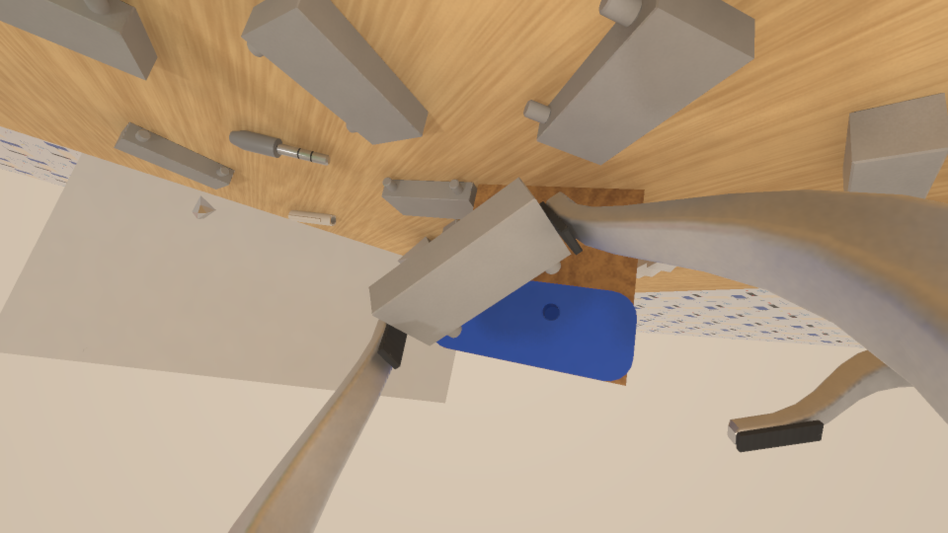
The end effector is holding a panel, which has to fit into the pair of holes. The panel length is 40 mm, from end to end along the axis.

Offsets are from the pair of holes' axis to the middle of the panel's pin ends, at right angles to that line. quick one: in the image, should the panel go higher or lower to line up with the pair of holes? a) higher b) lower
a

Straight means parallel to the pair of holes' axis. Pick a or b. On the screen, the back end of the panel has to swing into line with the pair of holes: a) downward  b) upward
a

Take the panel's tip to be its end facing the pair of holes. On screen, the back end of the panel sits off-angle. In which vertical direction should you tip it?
Down

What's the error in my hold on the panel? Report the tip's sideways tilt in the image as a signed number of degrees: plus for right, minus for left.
15°

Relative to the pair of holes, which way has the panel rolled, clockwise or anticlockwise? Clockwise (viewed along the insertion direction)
Anticlockwise

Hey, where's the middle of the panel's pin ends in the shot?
(502, 300)

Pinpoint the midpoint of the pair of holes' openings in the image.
(501, 303)

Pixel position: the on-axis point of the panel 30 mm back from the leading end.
(460, 262)

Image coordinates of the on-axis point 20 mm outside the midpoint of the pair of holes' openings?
(490, 295)

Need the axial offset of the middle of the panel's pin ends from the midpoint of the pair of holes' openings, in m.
0.0266 m

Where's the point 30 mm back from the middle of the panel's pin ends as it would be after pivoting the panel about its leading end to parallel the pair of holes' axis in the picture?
(481, 282)

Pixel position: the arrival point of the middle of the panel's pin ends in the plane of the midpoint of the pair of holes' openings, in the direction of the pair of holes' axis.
(515, 311)
